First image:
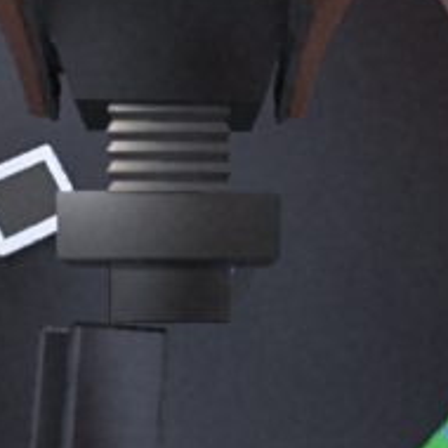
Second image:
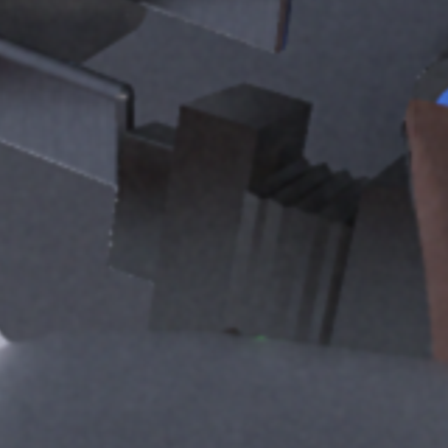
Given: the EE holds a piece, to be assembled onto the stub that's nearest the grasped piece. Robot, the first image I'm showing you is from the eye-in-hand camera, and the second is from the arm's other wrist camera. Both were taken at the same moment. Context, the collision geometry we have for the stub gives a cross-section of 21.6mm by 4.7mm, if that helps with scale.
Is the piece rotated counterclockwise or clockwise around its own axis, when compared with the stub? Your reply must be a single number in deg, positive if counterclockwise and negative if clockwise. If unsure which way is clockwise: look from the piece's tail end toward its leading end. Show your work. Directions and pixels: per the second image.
Across its leading end, its midline runs from [121, 258] to [139, 125]
Matched to the stub, that would run from [135, 248] to [125, 133]
So it's rolled about 17° clockwise
So: -17
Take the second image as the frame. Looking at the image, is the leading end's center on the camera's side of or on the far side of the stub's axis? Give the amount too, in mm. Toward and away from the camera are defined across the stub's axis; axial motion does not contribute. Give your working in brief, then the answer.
The second image: leading end at [130, 193], stub at [130, 140]
The first image: leading end at [170, 322], stub at [121, 324]
Let g be the gap along the axis, d the offset away from the second image's camera, and s the offset downward in the second image
s ≈ 8.5 mm
In the second image it looks 3.7 mm out along the axis: 0.89 g + 0.46 d - 0.01 s = 3.7
In the first image it looks 1.2 mm out along the axis: 1.0 g - 0.03 d + 0.02 s = 1.2
Solving: g = 1.2 mm, d = 5.9 mm
So: Far side, 5.9 mm
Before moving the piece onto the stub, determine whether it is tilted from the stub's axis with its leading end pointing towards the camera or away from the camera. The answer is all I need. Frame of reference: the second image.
Away
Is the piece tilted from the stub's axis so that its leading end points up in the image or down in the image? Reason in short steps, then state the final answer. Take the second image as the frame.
Leading end at [130, 193]
50 mm back along its center line: [394, 282]
If it were straight, that would be at [392, 297]
The difference has a component of 15.4 px up in the image
At about 6.15 px/mm, that's 15.4 / 6.15 = 2.5 mm
Its tail end leans asin(2.5 / 50) = 3° that way, so its leading end points down in the image
So: Down
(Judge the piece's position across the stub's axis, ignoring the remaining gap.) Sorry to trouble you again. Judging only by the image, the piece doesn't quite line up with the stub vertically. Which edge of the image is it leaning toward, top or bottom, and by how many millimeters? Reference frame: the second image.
Bottom, 8.5 mm
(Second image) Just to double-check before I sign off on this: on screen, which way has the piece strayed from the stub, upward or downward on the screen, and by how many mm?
Downward, 8.5 mm
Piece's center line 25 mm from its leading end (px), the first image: [169, 207]
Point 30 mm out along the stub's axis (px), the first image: [131, 185]
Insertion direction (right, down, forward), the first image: [-0.07, 1.00, -0.07]
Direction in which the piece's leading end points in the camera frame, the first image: [0.01, 1.00, -0.04]
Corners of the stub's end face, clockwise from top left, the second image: [126, 97], [135, 91], [134, 178], [126, 185]
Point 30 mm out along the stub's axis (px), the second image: [289, 201]
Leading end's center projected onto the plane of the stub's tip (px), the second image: [124, 191]
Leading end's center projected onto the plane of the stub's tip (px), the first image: [169, 328]
